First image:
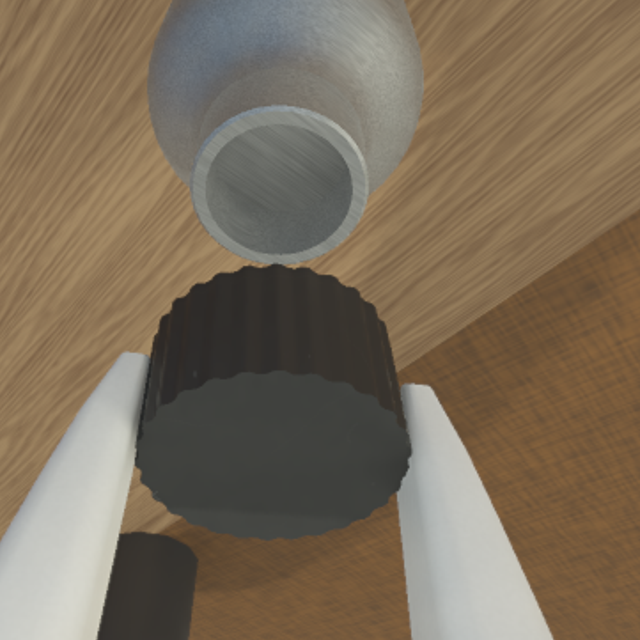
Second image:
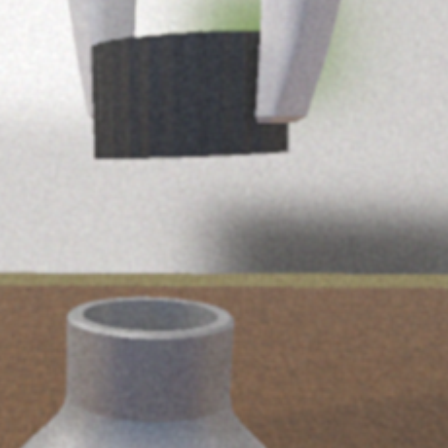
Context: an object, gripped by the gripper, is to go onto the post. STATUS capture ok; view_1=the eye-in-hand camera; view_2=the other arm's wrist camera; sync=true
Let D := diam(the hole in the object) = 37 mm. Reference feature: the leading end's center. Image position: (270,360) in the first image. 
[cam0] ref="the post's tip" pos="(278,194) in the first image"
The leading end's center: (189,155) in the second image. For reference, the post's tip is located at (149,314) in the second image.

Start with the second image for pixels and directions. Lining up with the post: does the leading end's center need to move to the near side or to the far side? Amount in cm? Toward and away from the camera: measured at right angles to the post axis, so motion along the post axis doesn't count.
Near side, 1.1 cm

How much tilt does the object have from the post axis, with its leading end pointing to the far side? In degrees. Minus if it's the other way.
-1
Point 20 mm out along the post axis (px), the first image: (275,253)
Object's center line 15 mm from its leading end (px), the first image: (271,424)
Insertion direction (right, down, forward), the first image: [0.07, -0.70, 0.71]
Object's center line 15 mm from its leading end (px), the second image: (189,84)
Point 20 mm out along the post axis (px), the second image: (152,222)
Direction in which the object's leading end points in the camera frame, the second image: [0.04, 0.98, 0.20]
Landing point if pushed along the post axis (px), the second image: (184,304)
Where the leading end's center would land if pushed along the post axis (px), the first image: (276,250)
